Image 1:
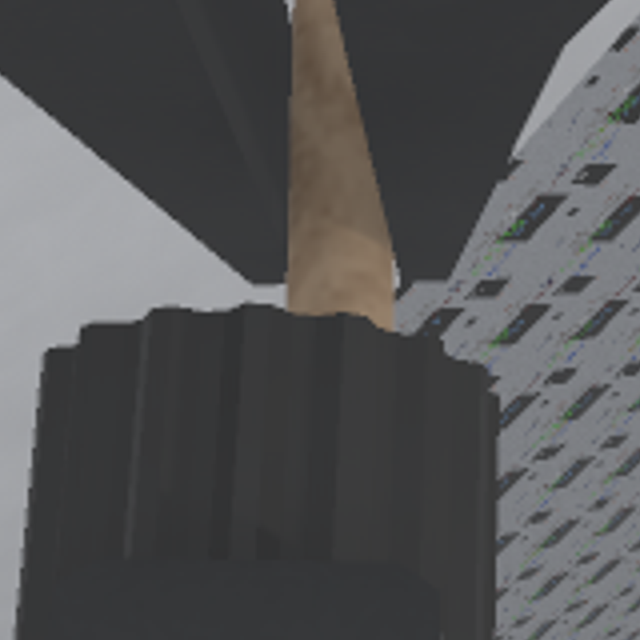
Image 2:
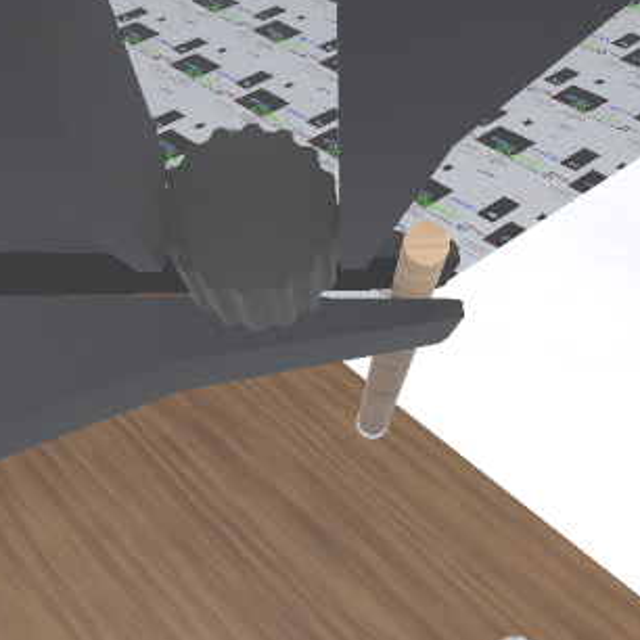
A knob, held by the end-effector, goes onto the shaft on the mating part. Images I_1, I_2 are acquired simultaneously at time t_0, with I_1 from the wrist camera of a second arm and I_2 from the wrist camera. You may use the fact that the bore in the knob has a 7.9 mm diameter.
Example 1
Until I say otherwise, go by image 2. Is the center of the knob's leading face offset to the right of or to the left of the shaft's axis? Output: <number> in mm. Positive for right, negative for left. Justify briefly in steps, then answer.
Leading end at (260, 253), shaft at (426, 243)
Gap along the axis ≈ 0.7 mm
Pushed straight on, it lands at (260, 254)
Its miss has a component of 164.5 px left
Scale that way ≈ 6.28 px/mm
Offset = 164.5 / 6.28 = 26.2 mm
Answer: -26.2

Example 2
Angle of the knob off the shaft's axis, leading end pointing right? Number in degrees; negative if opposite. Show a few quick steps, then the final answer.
Leading end at (260, 253)
20 mm back along its center line: (249, 209)
If it were straight, that would be at (253, 205)
The difference has a component of 4.0 px left
At about 7.21 px/mm, that's 4.0 / 7.21 = 0.6 mm
Its tail end leans asin(0.6 / 20) = 2° that way, so its leading end points right
Answer: +2

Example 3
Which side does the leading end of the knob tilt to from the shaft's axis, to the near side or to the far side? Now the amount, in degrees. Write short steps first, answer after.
If it were straight, the knob would be seen about 20° from end-on
It's seen about 18° from end-on
Its tail end leans 20 - 18 = 2° to the near side, so its leading end points to the far side
Answer: Far side, 2°

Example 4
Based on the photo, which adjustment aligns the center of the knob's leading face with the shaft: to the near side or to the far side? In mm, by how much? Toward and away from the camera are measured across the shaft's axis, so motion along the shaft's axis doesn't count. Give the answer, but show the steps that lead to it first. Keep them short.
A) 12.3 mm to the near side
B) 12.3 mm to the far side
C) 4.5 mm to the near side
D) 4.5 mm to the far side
Image 2: leading end at (260, 253), shaft at (426, 243)
Image 1: leading end at (272, 390), shaft at (337, 504)
Let g be the gap along the axis, d the offset away from image 2's camera, and s the offset to the right in image 2
s ≈ -26.2 mm
In image 2 it looks -9.1 mm out along the axis: 0.36 g + 0.91 d + 0.2 s = -9.1
In image 1 it looks -6.3 mm out along the axis: 0.96 g + 0.01 d + 0.26 s = -6.3
Solving: g = 0.6 mm, d = -4.5 mm
Answer: D
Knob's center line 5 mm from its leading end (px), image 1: (267, 476)
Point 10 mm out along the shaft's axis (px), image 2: (433, 220)
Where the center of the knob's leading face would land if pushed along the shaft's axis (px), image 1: (272, 379)

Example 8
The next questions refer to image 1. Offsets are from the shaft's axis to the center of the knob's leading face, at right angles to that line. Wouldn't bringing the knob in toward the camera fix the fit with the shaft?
No
